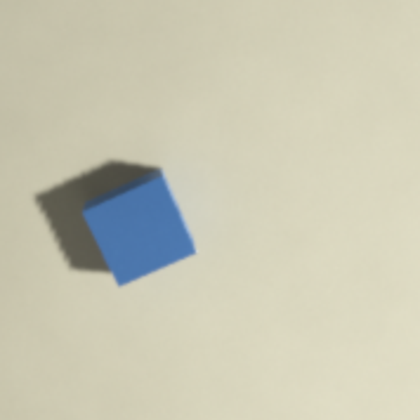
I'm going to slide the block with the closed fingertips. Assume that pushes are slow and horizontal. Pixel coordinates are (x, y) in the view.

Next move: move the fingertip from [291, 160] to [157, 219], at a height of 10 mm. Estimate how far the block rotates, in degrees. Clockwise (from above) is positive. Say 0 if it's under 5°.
0
